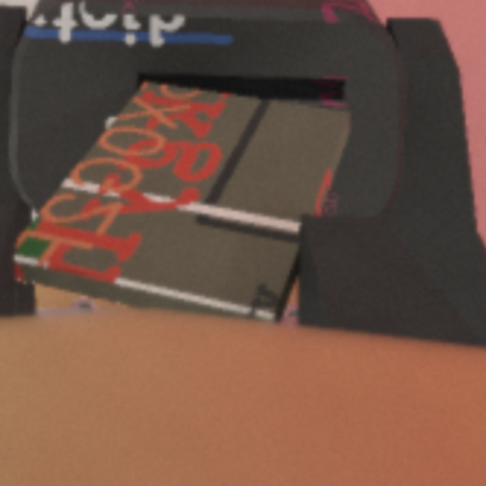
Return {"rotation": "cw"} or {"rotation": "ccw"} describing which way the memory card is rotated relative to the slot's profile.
{"rotation": "ccw"}
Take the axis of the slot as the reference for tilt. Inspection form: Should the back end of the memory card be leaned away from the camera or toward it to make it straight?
The back end should be leaned 3° toward the camera.
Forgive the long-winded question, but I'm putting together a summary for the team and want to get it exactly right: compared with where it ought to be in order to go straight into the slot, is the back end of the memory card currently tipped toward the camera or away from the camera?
Away
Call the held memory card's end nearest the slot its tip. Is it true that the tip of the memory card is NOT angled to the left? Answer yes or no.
yes
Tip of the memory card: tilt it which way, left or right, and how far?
22° to the left
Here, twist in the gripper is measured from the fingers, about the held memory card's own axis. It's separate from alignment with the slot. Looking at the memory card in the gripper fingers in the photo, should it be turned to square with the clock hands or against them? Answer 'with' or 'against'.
with
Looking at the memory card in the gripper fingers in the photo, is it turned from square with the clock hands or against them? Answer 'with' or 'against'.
against
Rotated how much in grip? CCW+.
+5°
